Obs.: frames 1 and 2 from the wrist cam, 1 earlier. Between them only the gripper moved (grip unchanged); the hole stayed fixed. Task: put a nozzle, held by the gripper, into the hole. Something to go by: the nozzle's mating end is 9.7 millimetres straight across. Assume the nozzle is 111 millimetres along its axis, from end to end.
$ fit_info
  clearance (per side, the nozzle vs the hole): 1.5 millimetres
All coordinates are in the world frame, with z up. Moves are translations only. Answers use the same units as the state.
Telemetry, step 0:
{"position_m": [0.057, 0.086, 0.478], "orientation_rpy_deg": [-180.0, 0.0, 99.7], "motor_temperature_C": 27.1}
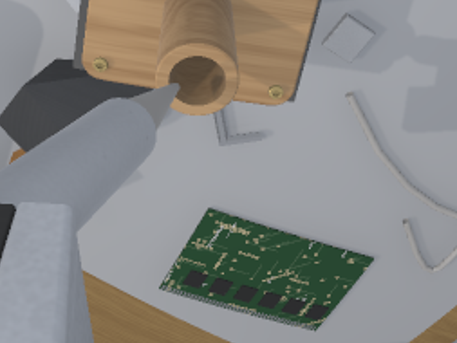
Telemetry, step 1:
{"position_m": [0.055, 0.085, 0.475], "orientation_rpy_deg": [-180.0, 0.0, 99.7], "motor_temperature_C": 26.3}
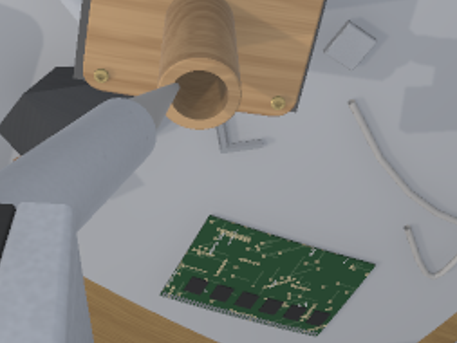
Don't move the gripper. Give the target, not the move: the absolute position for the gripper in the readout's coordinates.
[0.055, 0.085, 0.475]
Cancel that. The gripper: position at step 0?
[0.057, 0.086, 0.478]
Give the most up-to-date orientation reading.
[-180.0, 0.0, 99.7]
